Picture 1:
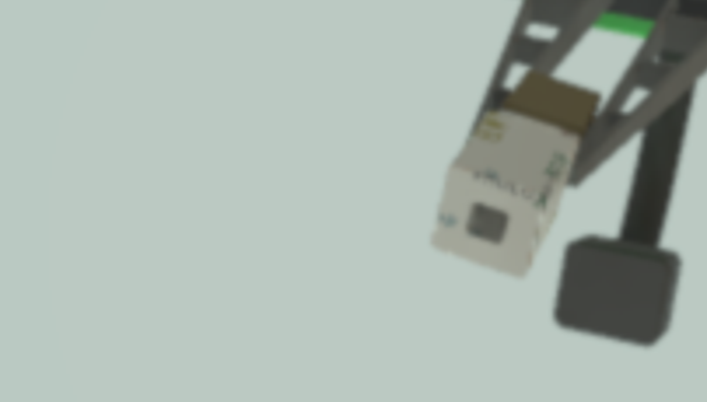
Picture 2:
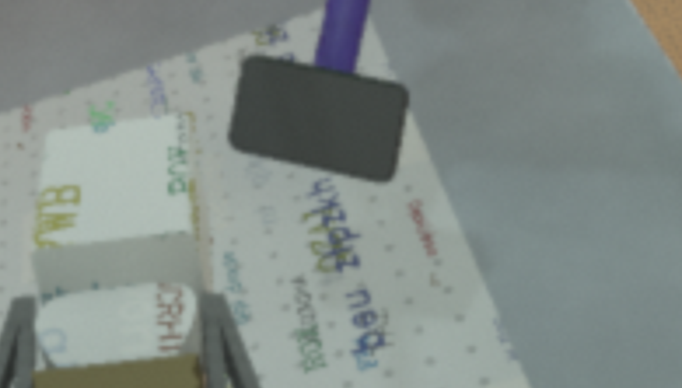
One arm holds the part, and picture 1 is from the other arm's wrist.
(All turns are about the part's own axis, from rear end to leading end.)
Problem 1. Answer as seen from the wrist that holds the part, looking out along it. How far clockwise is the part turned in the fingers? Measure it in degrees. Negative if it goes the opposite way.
-9
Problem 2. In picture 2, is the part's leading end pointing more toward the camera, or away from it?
Away
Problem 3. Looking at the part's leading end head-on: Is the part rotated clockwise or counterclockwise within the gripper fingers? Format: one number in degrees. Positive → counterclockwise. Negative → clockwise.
-9
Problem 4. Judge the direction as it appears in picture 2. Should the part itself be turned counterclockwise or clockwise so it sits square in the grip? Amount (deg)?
Clockwise, 9°
